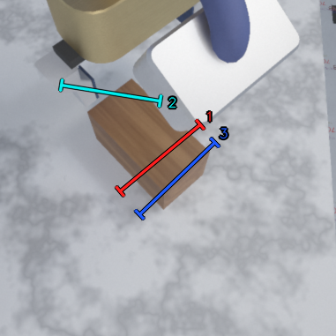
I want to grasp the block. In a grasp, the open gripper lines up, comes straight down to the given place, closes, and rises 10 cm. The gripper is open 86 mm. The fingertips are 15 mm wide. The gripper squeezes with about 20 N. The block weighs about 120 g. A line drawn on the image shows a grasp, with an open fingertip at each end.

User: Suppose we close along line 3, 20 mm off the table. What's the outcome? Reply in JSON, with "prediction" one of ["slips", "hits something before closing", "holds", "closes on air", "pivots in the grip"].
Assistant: {"prediction": "holds"}
